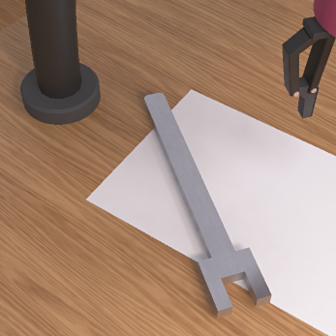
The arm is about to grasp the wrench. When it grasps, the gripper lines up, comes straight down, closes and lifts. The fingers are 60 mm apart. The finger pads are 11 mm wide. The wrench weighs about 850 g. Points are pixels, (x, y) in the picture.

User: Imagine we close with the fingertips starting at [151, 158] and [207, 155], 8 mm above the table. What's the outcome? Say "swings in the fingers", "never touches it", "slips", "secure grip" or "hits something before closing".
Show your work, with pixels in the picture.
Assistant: Way in: clear.
The fingers overlap it by 6 mm from their tips.
Width at the pads: 26 mm
Once gripped, the pads press on it about 15° from head-on.
Weight: about 850 g
Center of mass: [197, 199], 61 mm horizontally from the middle of where it's gripped
That's more twist than the pads can resist.
Answer: swings in the fingers
